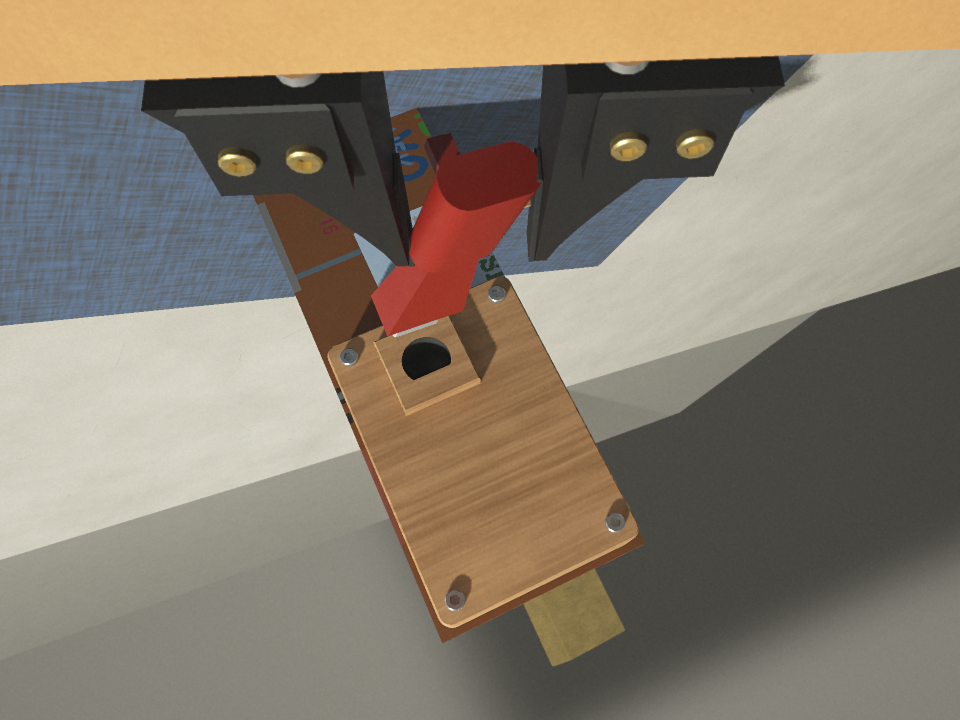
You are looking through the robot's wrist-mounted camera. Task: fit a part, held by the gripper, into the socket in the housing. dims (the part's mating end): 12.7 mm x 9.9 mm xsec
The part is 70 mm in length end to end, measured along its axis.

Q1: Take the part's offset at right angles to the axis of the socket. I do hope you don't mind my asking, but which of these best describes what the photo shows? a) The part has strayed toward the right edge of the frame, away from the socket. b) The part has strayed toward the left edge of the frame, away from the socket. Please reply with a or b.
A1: b
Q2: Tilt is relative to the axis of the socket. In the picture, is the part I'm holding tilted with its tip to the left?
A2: Yes
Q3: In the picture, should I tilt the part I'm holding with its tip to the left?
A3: No
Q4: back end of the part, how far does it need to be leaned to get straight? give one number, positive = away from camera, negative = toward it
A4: +8.6°
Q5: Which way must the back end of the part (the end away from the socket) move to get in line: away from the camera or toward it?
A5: Away from the camera
